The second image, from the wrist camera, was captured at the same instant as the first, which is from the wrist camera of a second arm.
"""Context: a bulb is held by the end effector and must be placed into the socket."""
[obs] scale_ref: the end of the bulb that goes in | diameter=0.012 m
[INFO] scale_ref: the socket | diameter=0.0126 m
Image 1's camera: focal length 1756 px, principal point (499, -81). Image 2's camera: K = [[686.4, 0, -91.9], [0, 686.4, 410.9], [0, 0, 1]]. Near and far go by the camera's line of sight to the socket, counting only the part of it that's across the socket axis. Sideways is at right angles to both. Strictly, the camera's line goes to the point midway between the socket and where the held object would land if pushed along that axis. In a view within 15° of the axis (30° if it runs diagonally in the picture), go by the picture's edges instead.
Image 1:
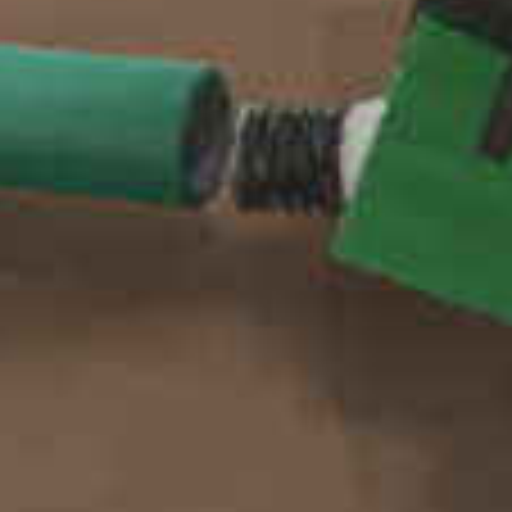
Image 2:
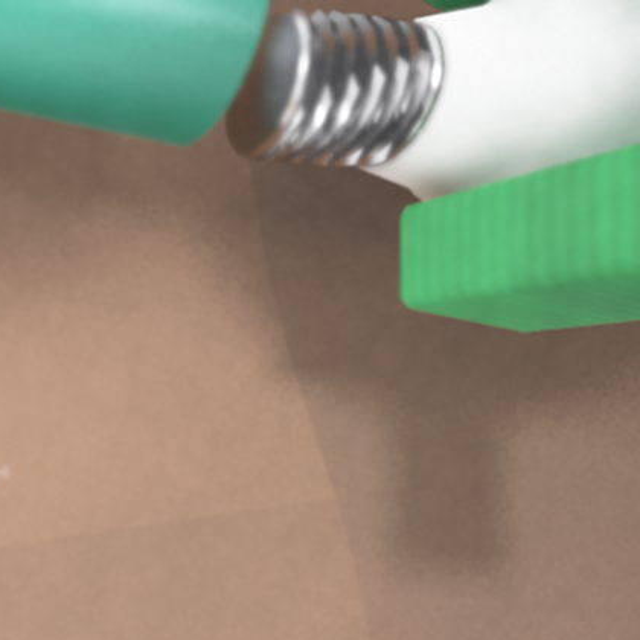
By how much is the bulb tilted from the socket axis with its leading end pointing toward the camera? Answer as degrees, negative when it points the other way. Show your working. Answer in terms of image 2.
Leading end at (259, 85)
30 mm back along its center line: (578, 114)
If it were straight, that would be at (578, 153)
The difference has a component of 19.7 px away from the camera
At about 9.36 px/mm, that's 19.7 / 9.36 = 2.1 mm
Its back end leans asin(2.1 / 30) = 4° that way, so its leading end points toward the camera
=> 4
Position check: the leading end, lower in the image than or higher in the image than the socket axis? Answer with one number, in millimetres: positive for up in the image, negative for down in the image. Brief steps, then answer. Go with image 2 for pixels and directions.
Leading end at (259, 85), socket at (217, 50)
Gap along the axis ≈ 4.6 mm
Pushed straight in, it lands at (208, 75)
Its miss has a component of 26.6 px down in the image
Scale that way ≈ 13.87 px/mm
Offset = 26.6 / 13.87 = 1.9 mm
=> -1.9
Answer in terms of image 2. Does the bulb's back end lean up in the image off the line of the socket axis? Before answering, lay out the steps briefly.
Leading end at (259, 85)
30 mm back along its center line: (578, 114)
If it were straight, that would be at (578, 153)
The difference has a component of 41.1 px up in the image
At about 13.97 px/mm, that's 41.1 / 13.97 = 2.9 mm
Its back end leans asin(2.9 / 30) = 6° that way, so its leading end points down in the image
=> Yes
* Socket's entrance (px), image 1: (207, 137)
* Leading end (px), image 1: (243, 157)
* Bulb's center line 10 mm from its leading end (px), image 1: (336, 161)
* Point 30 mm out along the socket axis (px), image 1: (480, 165)
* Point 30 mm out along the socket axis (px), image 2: (544, 120)
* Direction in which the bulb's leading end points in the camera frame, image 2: [-1.00, -0.04, -0.09]
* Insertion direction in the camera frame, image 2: [-0.98, -0.16, -0.08]
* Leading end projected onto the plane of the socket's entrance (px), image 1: (202, 153)
